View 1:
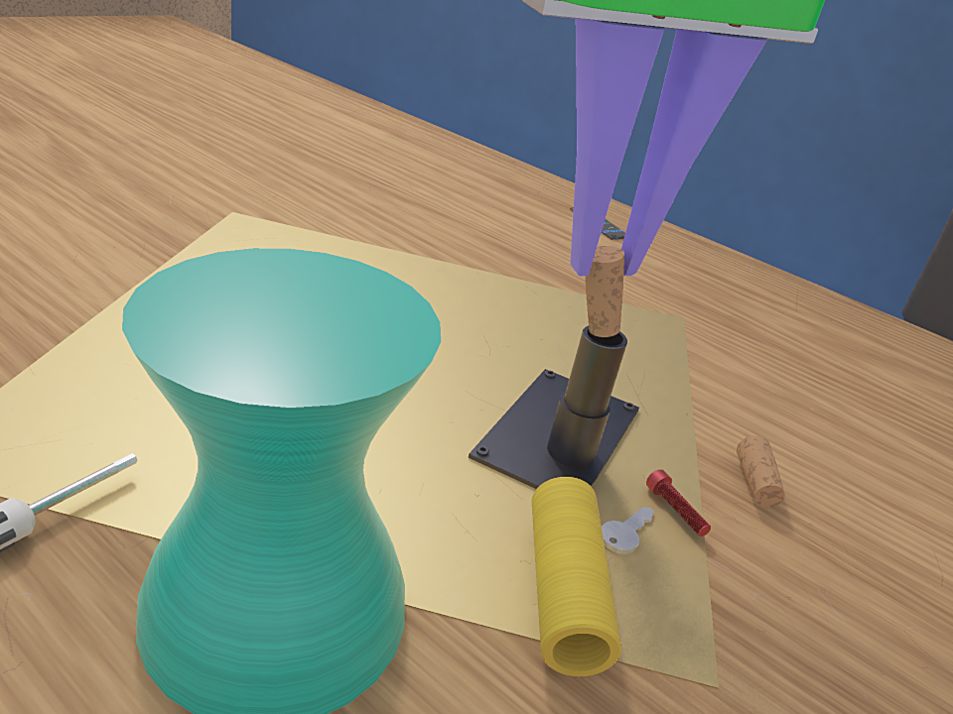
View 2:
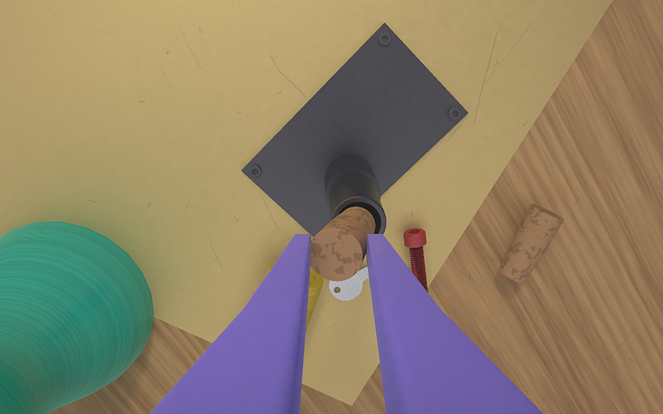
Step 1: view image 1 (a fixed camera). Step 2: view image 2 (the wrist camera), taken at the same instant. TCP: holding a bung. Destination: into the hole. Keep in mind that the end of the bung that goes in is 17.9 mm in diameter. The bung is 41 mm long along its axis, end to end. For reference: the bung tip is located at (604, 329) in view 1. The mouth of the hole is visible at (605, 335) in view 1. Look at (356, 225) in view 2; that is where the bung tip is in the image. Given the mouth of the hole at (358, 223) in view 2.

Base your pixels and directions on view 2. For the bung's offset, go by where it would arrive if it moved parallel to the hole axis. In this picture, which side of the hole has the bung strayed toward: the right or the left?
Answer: It has strayed toward the left.
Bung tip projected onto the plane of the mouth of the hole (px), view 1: (602, 335)

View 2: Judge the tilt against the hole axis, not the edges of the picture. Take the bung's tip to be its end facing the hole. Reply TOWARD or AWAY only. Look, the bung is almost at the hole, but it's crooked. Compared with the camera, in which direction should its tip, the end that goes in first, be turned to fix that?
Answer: TOWARD

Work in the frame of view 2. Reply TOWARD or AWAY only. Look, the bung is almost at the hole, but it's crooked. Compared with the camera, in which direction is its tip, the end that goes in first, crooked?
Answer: AWAY
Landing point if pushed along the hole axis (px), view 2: (356, 222)
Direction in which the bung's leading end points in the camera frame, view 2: [0.22, -0.22, 0.95]
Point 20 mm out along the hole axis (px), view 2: (362, 240)

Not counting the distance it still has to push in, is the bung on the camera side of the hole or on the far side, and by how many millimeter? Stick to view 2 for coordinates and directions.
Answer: On the camera side, 0.7 mm.
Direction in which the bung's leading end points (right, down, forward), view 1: [0.09, 0.84, 0.53]
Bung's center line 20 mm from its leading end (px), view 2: (347, 238)
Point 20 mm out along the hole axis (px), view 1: (615, 301)

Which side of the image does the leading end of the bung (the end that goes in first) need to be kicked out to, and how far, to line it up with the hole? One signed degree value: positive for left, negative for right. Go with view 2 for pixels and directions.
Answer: 12.7°

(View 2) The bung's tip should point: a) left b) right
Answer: a
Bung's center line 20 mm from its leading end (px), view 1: (604, 293)
